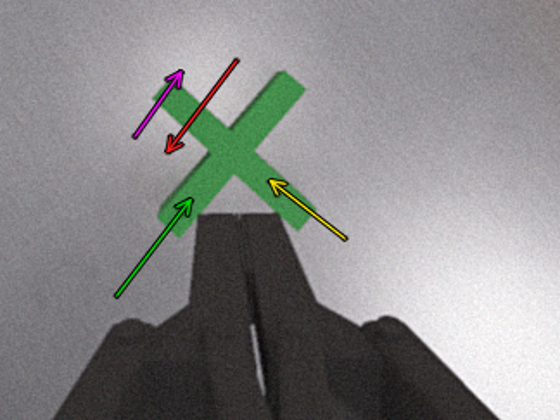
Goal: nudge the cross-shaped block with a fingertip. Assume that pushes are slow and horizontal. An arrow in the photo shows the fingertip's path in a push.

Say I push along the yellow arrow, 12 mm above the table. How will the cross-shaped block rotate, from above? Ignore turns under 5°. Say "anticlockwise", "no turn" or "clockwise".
no turn
